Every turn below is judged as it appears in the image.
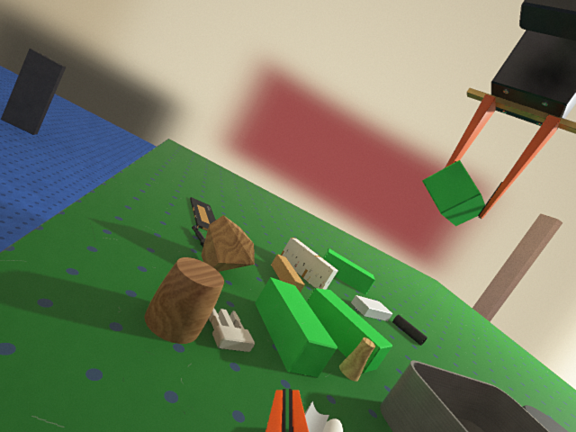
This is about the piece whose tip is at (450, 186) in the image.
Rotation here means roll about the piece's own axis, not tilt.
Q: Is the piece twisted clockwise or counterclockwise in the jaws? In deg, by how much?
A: Clockwise, 31°
